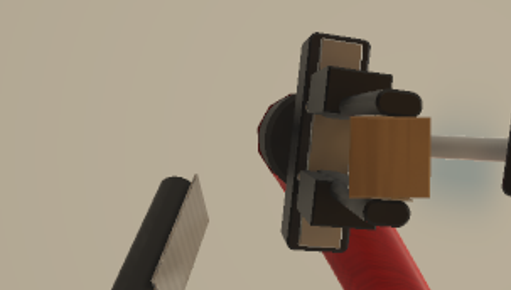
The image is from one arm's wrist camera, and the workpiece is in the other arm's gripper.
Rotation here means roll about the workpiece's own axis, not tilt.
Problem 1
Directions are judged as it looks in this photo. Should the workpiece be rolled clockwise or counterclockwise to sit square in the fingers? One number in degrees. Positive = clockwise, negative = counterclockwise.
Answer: 6
